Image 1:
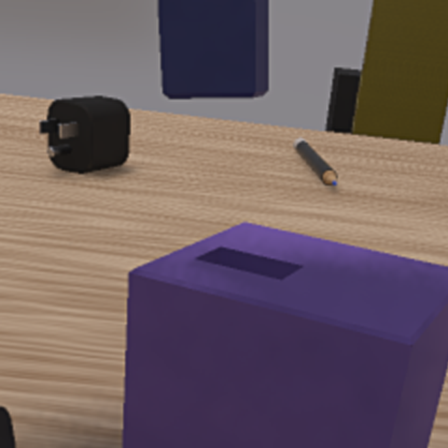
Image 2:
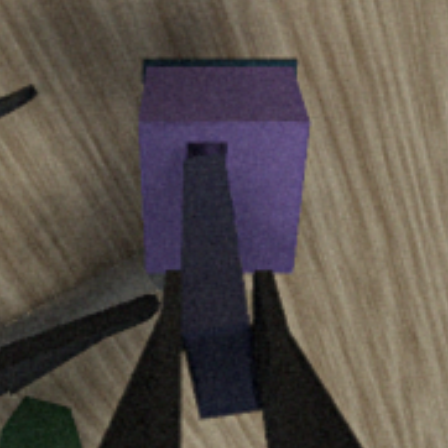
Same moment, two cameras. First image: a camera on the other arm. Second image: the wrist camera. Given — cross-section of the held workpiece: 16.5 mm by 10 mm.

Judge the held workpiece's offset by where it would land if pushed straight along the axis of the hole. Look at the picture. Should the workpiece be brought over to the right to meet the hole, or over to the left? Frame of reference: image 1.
right
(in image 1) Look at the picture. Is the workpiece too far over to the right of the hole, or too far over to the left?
left
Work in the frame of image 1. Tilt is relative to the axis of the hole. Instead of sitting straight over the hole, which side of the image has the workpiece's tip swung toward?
Right
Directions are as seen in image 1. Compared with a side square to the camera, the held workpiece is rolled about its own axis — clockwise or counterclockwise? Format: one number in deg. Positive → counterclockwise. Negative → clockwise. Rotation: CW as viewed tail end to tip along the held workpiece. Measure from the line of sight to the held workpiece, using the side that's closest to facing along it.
-16
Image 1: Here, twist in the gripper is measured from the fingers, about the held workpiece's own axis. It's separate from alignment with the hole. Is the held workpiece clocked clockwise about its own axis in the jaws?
no
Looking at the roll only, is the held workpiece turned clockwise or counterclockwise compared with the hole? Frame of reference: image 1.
counterclockwise
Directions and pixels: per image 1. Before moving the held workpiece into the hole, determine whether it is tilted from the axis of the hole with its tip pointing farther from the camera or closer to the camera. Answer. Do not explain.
closer
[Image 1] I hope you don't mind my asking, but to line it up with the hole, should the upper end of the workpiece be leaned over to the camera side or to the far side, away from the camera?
Camera side
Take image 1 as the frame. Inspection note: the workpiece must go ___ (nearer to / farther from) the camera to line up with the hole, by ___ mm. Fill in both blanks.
Nearer to, 4.2 mm
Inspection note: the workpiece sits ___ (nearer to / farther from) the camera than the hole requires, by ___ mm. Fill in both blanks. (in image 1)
Farther from, 4.2 mm
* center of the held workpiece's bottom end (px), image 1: [216, 97]
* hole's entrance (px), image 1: [249, 262]
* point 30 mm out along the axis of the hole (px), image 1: [269, 87]
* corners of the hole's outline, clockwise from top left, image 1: [193, 258], [220, 246], [304, 266], [281, 280]
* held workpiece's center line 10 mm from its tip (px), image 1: [215, 33]
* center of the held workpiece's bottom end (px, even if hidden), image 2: [209, 186]
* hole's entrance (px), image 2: [206, 171]
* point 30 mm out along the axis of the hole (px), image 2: [208, 226]
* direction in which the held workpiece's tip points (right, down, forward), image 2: [0.00, -0.51, 0.86]
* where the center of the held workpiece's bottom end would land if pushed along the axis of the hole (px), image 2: [207, 139]
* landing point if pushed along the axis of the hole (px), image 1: [204, 251]
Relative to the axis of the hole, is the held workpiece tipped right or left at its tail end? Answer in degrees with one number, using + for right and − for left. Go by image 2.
1
